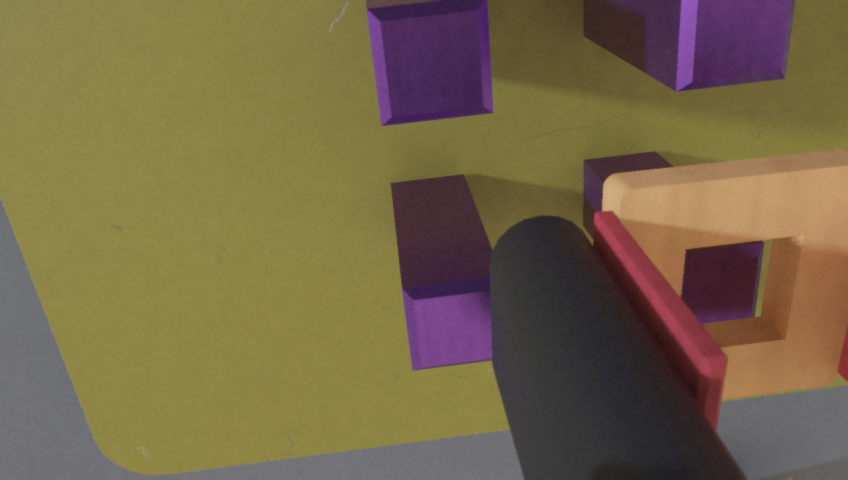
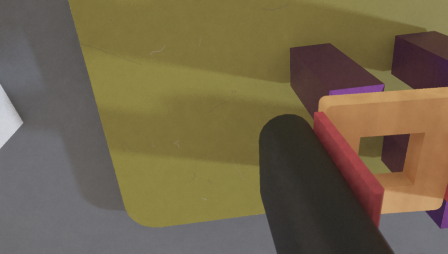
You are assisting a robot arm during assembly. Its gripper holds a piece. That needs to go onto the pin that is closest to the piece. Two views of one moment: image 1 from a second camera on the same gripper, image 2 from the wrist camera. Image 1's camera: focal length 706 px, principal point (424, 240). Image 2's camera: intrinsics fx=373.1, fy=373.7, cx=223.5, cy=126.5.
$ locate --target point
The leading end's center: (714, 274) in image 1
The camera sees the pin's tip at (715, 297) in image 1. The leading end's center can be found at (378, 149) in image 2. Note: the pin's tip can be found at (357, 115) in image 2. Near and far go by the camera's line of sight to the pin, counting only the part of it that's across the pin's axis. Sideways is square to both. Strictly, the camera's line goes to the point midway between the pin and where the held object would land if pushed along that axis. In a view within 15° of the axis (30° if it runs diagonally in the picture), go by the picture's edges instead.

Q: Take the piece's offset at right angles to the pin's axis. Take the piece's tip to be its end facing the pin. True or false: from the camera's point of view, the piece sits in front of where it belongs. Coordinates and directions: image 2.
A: False
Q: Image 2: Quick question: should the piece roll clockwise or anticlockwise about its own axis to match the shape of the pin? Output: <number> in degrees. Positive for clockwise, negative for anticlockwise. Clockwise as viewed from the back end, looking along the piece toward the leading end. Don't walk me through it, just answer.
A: -2
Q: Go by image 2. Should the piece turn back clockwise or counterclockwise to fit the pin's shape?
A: counterclockwise
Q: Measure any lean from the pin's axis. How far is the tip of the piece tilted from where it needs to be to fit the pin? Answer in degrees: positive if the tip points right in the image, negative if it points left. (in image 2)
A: +3°
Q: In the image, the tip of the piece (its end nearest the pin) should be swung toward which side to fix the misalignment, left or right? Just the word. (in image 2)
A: left
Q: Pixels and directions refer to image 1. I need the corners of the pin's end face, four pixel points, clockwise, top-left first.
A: (679, 267), (758, 257), (750, 325), (674, 335)
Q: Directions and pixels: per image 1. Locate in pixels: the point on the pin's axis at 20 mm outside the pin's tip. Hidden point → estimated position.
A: (819, 412)
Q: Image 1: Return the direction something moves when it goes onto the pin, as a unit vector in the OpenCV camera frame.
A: [-0.08, -0.43, 0.90]
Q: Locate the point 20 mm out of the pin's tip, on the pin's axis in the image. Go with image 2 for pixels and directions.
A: (410, 170)
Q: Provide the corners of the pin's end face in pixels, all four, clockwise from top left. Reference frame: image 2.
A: (336, 97), (381, 91), (377, 132), (334, 137)
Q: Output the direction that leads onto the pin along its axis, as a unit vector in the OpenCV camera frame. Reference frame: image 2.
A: [-0.08, -0.45, 0.89]
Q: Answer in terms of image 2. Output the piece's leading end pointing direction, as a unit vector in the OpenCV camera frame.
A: [-0.04, -0.47, 0.88]
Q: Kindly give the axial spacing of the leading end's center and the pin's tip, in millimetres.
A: 4.5
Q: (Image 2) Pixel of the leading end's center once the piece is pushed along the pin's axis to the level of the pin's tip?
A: (368, 138)
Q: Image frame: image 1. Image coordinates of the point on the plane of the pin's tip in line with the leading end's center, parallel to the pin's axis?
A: (695, 255)
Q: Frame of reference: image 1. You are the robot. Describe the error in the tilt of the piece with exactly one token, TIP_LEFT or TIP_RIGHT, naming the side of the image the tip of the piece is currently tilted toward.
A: TIP_LEFT
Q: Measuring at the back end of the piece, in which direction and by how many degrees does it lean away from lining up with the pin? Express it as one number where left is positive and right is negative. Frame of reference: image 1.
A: -3°
